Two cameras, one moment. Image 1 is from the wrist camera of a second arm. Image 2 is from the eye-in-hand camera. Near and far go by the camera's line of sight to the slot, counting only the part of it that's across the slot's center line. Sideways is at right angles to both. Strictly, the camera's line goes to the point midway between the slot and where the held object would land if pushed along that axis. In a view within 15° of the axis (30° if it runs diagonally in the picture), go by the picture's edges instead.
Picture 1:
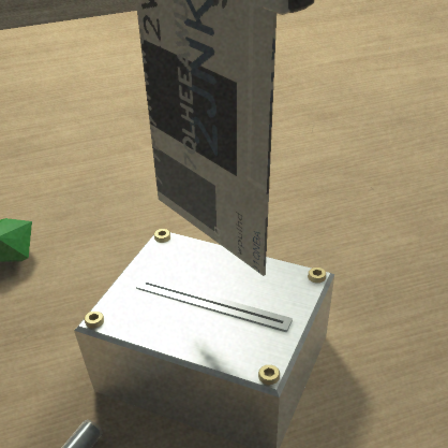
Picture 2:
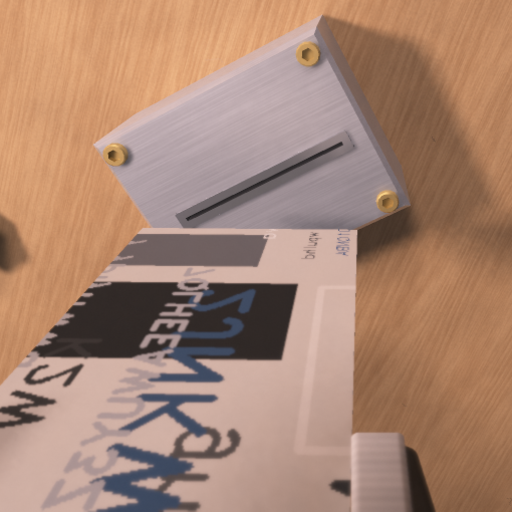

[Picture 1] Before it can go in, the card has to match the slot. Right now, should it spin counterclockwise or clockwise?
counterclockwise

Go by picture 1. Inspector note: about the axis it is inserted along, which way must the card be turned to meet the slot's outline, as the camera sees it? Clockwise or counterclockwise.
counterclockwise

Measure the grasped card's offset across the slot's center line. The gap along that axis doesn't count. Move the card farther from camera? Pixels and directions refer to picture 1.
Yes

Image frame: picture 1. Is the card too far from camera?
No

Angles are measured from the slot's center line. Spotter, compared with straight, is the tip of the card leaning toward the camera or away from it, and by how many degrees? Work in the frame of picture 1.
Toward the camera, 2°
